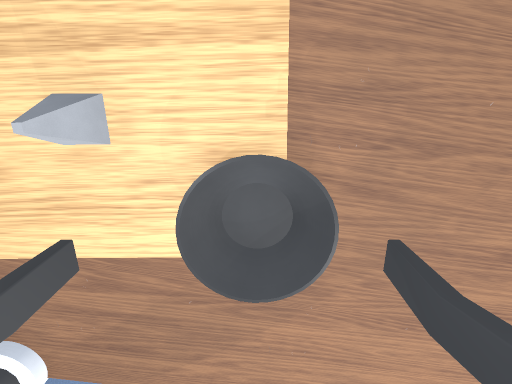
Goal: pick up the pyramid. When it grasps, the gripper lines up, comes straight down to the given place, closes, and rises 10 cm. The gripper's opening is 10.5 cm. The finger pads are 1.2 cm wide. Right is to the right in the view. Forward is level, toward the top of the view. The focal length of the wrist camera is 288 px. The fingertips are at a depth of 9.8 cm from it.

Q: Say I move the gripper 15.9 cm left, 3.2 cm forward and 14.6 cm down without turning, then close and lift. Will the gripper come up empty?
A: No.
